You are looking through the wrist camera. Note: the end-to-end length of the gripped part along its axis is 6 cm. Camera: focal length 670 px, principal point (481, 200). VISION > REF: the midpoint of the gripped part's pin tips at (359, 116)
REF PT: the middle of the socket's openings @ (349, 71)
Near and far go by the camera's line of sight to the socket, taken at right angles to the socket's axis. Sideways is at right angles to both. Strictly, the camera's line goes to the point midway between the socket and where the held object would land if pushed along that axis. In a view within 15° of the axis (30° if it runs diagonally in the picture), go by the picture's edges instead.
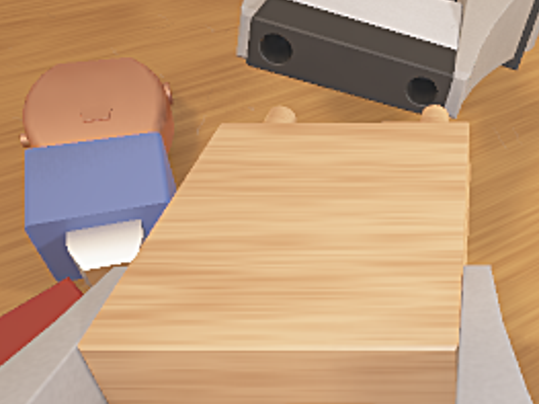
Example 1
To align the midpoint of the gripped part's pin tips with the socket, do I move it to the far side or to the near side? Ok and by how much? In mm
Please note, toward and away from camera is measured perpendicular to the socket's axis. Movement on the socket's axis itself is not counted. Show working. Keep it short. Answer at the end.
Tip at (359, 116), socket at (349, 71)
Gap along the axis ≈ 8.4 mm
Pushed straight in, it lands at (366, 95)
Its miss has a component of 16.3 px to the far side
Scale that way ≈ 4.6 px/mm
Offset = 16.3 / 4.6 = 3.5 mm
Final answer: near side, 3.5 mm
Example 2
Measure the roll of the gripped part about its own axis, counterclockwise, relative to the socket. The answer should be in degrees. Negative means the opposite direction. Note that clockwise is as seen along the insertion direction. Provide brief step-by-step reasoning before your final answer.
Across its tip, its midline runs from (269, 116) to (449, 115)
Matched to the socket, that would run from (268, 91) to (445, 139)
So it's rolled about 18° counterclockwise
Final answer: 18
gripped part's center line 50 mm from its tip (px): (296, 313)
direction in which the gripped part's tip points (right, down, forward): [0.01, -0.59, 0.81]
